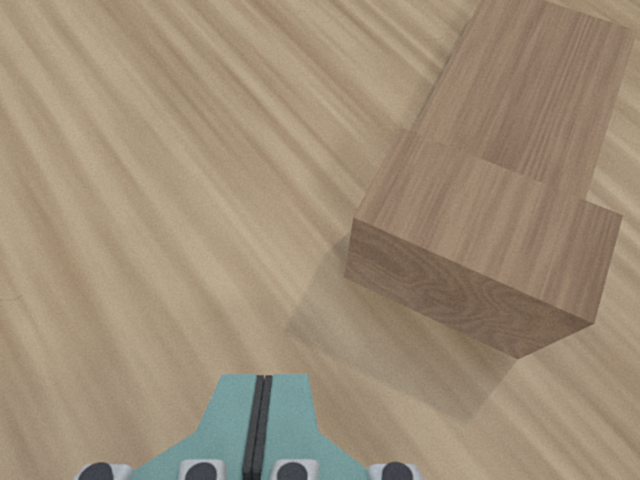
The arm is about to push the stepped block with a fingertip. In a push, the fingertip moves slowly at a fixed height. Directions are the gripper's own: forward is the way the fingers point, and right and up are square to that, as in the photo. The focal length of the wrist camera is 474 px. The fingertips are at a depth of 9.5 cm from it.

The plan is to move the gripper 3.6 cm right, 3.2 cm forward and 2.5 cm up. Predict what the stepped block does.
It slides along with almost no turn.
